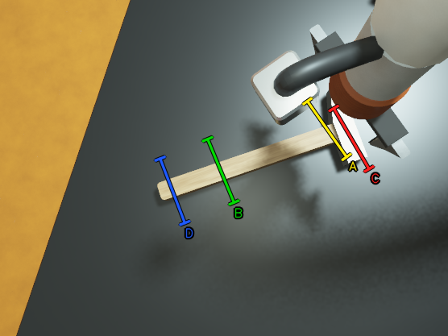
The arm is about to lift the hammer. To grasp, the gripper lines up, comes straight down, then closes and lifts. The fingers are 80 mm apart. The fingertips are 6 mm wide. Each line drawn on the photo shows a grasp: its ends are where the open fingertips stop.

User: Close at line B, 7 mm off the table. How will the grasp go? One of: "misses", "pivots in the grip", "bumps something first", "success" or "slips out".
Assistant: pivots in the grip
